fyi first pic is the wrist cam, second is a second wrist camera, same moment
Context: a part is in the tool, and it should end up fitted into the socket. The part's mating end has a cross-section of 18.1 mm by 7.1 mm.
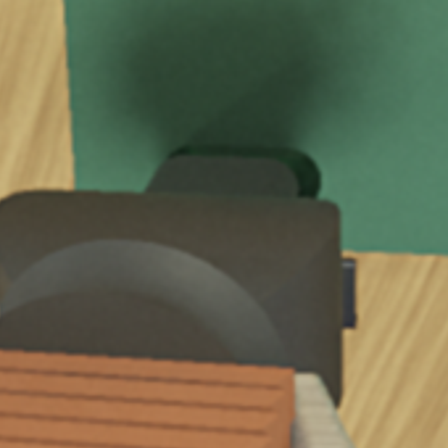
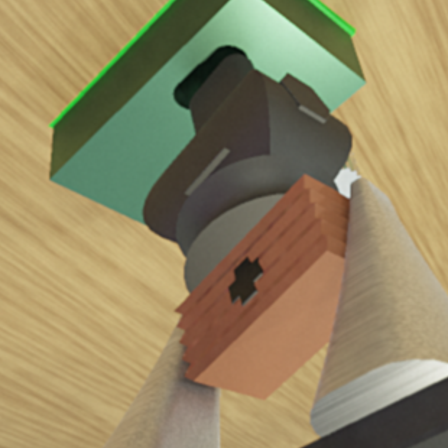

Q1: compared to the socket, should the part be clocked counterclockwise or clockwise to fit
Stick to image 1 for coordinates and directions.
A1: clockwise
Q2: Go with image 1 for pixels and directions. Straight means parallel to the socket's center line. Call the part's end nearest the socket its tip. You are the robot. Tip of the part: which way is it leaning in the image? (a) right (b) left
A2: a
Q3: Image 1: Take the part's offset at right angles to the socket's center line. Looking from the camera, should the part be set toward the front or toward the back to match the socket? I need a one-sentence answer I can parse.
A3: It should be set toward the back.
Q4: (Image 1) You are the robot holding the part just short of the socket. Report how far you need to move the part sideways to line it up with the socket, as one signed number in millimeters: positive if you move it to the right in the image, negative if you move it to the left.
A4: +2 mm
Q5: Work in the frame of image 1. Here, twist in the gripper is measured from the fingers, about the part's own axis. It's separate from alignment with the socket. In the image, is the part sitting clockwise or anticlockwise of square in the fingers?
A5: anticlockwise
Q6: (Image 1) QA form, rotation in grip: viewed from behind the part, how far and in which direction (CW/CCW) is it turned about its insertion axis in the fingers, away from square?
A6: 3.4° CCW
